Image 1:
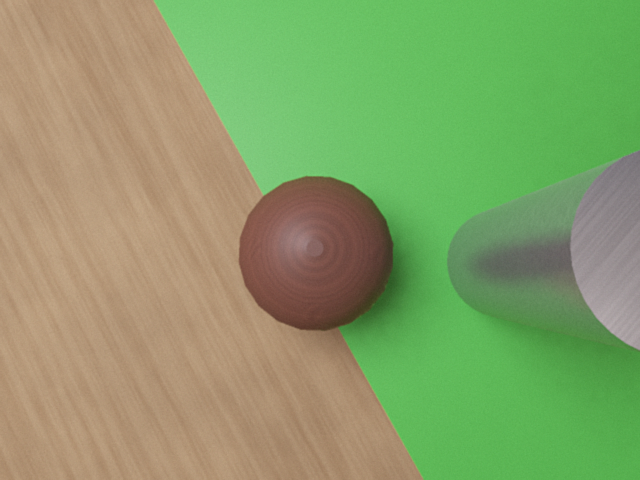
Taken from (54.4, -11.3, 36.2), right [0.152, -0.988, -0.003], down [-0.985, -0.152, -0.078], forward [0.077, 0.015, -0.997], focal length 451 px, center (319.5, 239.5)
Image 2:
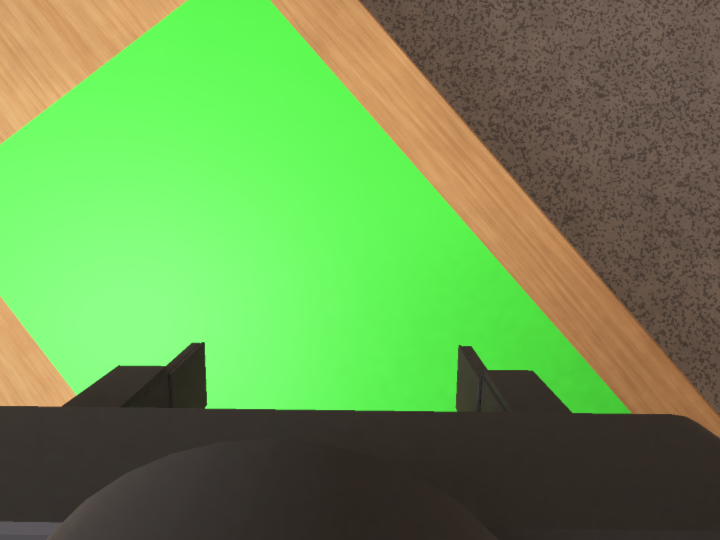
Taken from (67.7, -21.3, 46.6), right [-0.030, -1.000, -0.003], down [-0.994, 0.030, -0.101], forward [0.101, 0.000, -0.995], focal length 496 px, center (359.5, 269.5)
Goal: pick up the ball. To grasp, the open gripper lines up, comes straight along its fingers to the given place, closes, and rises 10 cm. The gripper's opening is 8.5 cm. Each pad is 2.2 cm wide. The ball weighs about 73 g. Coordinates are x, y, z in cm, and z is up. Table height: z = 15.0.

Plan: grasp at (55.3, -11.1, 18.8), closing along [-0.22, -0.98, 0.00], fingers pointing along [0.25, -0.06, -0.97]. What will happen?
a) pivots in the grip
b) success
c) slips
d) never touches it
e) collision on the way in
b
